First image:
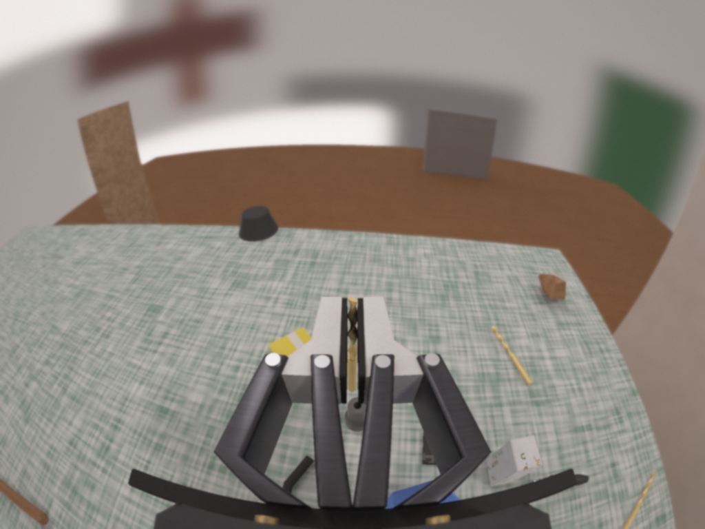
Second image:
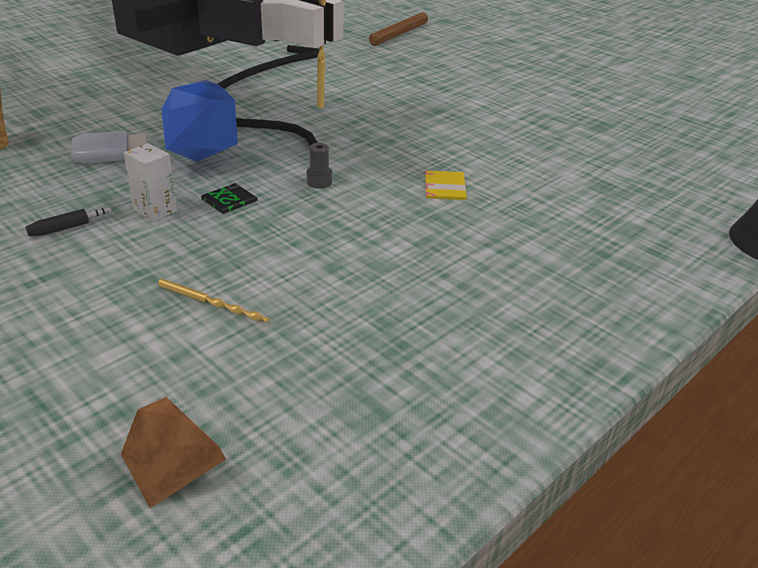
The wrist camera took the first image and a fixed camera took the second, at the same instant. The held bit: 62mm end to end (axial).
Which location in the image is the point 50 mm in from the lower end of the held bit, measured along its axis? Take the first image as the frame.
[352, 321]
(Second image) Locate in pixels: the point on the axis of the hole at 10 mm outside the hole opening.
[319, 130]
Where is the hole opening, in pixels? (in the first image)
[357, 405]
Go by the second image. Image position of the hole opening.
[319, 146]
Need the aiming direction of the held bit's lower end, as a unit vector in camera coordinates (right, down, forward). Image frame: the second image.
[-0.06, 0.79, 0.61]
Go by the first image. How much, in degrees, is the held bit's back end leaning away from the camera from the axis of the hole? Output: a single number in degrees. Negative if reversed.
2
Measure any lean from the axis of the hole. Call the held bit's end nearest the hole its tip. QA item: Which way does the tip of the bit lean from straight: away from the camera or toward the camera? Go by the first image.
The tip leans 2° toward the camera.
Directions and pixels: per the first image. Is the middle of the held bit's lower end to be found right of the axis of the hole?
no
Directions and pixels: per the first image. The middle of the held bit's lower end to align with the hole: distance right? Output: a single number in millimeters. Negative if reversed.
3.1
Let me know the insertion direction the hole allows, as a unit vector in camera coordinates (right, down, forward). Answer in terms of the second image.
[-0.04, 0.81, 0.59]
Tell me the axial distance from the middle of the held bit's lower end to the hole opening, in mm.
23.4 mm
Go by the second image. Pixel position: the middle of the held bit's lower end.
[320, 106]
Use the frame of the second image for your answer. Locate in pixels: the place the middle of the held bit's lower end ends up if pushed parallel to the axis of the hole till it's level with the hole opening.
[320, 144]
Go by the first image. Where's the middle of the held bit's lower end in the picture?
[352, 388]
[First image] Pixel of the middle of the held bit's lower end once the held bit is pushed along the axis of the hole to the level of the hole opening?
[352, 407]
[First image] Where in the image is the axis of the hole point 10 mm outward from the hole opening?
[357, 397]
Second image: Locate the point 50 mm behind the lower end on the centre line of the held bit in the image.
[321, 19]
